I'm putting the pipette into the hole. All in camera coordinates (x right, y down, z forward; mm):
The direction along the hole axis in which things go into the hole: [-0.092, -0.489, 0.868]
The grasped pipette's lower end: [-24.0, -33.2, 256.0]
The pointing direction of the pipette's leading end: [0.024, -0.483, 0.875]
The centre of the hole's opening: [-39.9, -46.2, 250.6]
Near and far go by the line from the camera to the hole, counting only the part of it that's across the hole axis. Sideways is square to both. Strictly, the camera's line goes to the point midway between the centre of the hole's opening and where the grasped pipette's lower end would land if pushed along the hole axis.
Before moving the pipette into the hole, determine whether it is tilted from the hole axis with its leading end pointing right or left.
Right
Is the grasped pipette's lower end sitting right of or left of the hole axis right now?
Right
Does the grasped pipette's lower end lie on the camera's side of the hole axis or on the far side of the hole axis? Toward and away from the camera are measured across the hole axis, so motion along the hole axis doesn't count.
Far side
